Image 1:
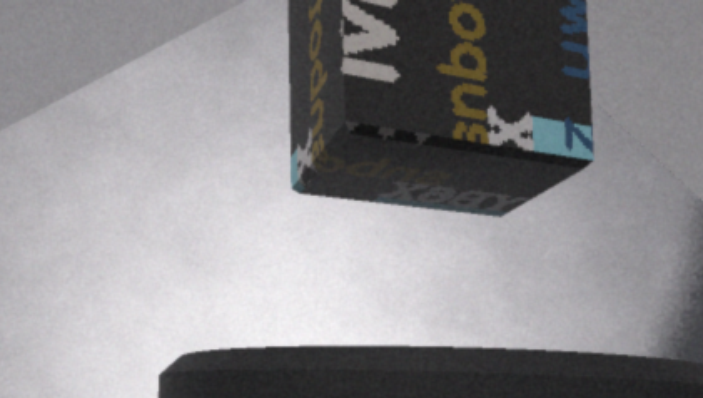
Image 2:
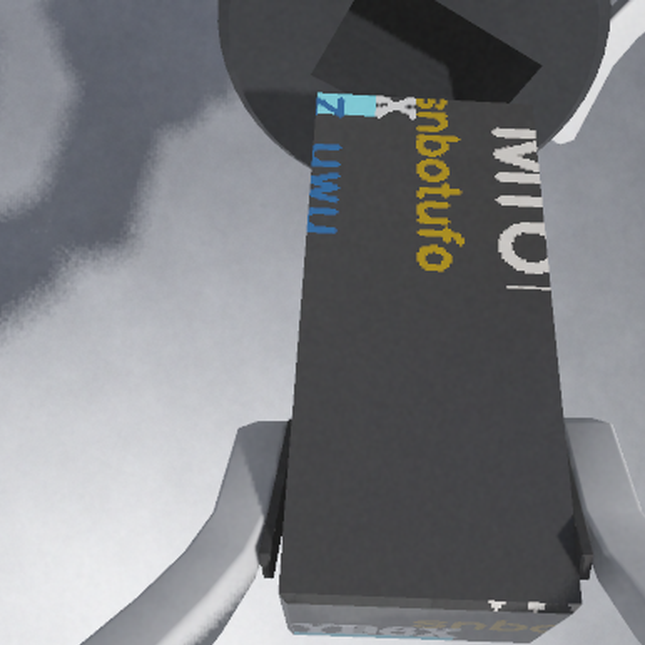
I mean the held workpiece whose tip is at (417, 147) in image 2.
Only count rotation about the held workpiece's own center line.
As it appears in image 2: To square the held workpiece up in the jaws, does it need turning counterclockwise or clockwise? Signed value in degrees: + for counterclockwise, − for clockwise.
7
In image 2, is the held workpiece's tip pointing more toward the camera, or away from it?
Away
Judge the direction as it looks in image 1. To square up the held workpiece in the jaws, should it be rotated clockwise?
Yes
